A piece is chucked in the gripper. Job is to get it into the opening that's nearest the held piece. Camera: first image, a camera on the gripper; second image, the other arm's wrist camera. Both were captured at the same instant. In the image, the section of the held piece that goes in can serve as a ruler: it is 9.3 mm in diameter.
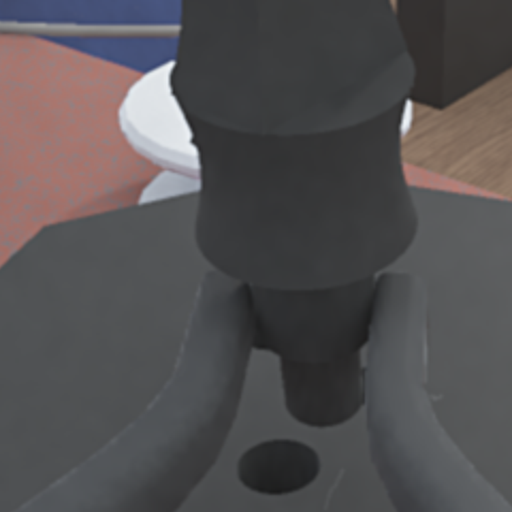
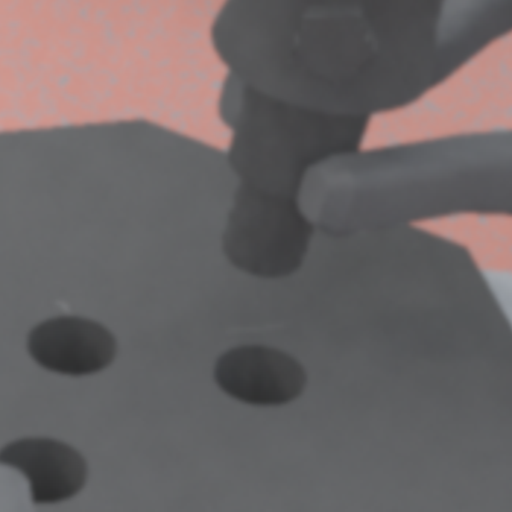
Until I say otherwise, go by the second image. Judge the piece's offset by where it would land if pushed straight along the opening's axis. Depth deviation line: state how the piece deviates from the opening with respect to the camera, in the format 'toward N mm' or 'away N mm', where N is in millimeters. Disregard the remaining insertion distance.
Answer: away 6 mm
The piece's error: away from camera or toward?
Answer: Away from the camera.
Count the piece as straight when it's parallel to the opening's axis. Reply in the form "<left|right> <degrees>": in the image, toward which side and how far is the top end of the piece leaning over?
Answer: right 5
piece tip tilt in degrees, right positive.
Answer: -5
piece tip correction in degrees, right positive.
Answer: 5
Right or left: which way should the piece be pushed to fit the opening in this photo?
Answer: It should be pushed to the right.
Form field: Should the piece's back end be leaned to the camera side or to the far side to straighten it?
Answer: The back end should be leaned 2° to the camera side.
